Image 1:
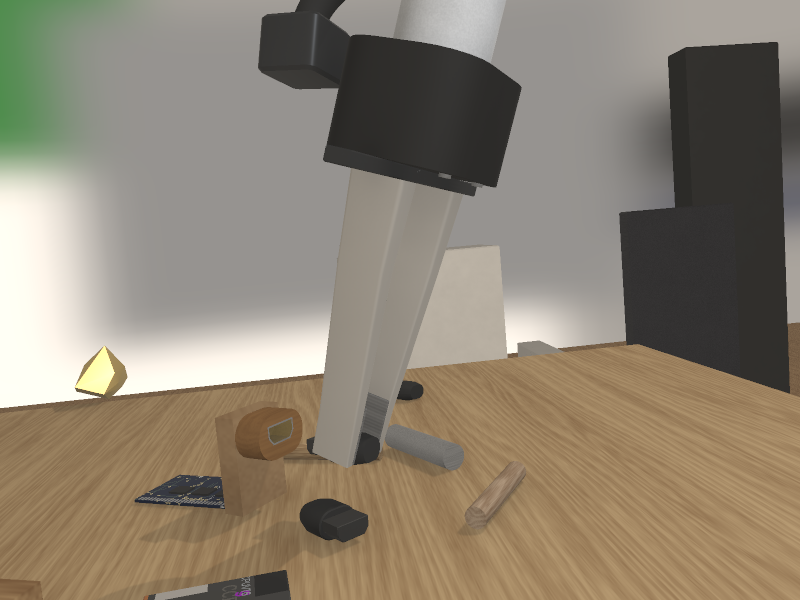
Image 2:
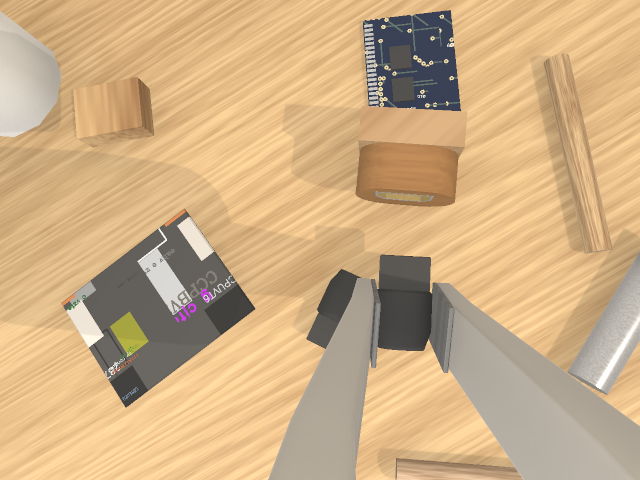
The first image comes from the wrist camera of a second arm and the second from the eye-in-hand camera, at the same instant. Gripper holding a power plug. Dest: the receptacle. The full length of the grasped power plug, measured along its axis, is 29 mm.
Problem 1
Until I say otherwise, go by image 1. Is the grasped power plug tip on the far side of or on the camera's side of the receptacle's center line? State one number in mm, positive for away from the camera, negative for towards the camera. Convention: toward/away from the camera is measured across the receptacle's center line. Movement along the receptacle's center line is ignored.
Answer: 3.6
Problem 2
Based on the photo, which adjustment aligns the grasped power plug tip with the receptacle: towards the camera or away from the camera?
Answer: towards
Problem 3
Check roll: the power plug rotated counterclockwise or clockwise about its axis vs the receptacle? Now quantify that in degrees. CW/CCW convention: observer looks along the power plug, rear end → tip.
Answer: 4.8° clockwise
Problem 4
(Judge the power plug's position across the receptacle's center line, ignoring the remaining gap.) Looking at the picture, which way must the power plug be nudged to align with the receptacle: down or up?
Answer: Up
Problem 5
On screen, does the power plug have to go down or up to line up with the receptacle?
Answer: Up
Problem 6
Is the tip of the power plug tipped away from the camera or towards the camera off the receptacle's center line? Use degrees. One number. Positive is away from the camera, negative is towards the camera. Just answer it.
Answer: -3.3
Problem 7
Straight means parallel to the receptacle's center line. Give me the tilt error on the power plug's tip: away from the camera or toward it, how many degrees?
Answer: Toward the camera, 3.3°
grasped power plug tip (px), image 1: (316, 443)
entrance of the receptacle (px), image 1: (281, 431)
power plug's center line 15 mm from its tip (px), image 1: (344, 446)
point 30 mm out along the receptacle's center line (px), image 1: (332, 436)
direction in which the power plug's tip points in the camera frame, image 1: [-0.89, -0.01, 0.46]
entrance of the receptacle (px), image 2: (403, 197)
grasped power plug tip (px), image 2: (404, 256)
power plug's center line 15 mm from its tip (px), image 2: (402, 302)
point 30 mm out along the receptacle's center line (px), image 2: (395, 290)
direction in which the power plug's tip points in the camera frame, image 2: [0.06, -0.99, 0.09]
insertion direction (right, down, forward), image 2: [0.11, -0.99, 0.12]
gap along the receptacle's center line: 18.5 mm
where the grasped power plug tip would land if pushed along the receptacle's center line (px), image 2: (409, 200)
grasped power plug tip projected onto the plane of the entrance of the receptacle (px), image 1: (285, 440)
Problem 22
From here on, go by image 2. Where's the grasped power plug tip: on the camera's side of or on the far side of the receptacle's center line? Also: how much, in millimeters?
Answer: 4.9 mm to the far side
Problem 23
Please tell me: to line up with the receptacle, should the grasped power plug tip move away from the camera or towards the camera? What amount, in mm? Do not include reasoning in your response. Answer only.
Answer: 4.9 mm towards
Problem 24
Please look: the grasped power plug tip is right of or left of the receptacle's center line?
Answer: right
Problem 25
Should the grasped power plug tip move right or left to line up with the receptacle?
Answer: left
